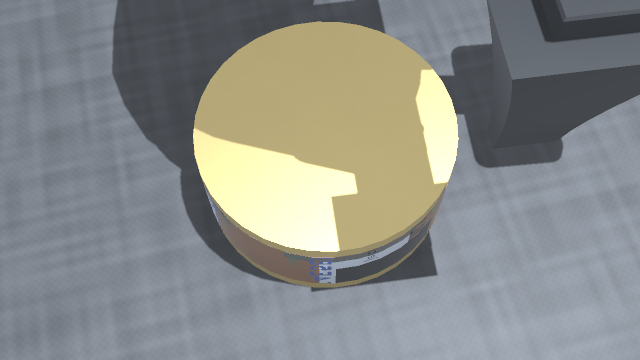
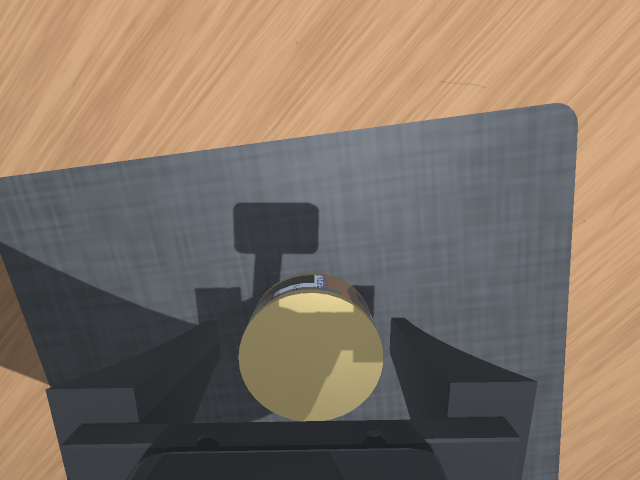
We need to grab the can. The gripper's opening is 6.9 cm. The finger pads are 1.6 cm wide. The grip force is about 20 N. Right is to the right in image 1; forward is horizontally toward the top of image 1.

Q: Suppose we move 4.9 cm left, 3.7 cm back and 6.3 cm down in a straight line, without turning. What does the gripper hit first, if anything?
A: The can
